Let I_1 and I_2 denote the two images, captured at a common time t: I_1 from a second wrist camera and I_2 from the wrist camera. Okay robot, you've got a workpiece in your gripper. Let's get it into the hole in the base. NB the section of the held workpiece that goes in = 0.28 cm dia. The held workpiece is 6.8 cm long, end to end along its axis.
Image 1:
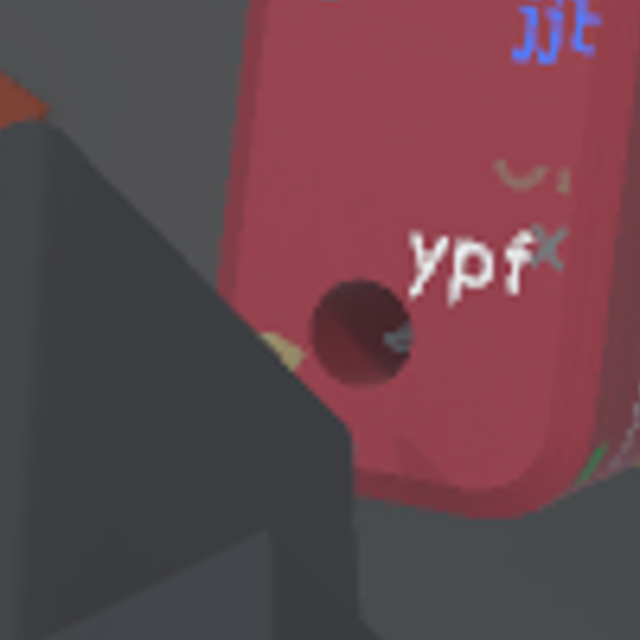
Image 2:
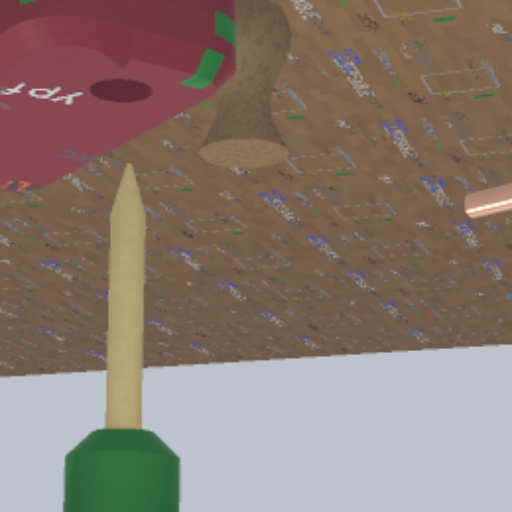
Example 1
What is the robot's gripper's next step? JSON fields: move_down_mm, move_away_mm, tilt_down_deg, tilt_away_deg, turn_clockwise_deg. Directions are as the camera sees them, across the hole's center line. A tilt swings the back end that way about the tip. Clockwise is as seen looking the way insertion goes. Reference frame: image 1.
{"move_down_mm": -0.1, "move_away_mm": -0.7, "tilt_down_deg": 0, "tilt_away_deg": 0, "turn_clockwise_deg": 0}
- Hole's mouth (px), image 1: x=361, y=333
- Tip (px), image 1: x=299, y=353
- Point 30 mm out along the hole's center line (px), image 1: x=83, y=412
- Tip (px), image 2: x=129, y=164
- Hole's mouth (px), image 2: x=121, y=90
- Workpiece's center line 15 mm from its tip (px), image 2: x=125, y=349
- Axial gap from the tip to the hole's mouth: 6.1 mm
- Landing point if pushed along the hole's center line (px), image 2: x=130, y=90
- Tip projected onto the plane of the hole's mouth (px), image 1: x=348, y=339
